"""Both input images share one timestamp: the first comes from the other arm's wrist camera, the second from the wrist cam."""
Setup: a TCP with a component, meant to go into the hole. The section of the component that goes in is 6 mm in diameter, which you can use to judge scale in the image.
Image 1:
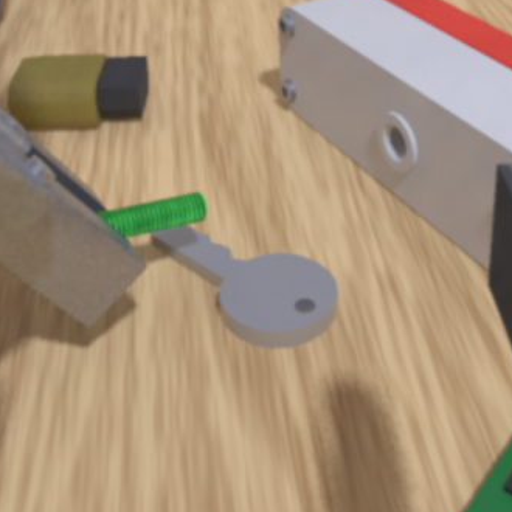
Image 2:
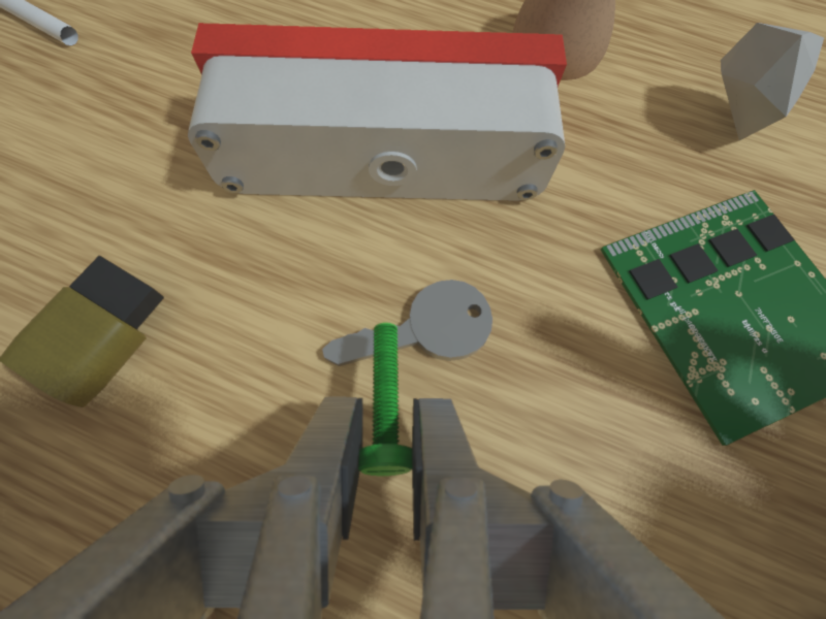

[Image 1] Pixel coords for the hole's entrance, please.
(394, 142)
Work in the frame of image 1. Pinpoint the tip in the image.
(200, 206)
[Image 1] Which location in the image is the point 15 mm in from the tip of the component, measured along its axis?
(130, 221)
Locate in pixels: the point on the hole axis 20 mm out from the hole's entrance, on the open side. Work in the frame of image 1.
(317, 169)
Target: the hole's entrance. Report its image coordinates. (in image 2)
(392, 171)
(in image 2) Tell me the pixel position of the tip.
(385, 327)
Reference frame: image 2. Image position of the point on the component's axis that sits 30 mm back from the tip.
(385, 454)
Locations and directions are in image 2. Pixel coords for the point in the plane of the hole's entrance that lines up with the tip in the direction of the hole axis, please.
(391, 169)
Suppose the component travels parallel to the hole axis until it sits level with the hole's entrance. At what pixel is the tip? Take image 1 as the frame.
(393, 139)
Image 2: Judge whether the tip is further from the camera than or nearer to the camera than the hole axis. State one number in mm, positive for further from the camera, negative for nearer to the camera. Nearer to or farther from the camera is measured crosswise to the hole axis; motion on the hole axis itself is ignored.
-0.5
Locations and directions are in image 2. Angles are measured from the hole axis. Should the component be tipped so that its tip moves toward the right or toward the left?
Its tip should move toward the right.
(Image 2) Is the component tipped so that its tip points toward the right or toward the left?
Its tip points toward the left.
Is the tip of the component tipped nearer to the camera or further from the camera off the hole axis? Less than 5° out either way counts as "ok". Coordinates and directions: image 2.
further
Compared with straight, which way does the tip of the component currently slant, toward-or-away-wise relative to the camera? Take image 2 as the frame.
Away from the camera
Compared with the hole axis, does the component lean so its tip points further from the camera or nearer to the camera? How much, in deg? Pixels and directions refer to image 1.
further, 7°
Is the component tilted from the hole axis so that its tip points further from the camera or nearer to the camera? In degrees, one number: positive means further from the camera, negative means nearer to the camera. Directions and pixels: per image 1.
7
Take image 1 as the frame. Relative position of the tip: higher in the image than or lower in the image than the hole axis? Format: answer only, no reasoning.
higher
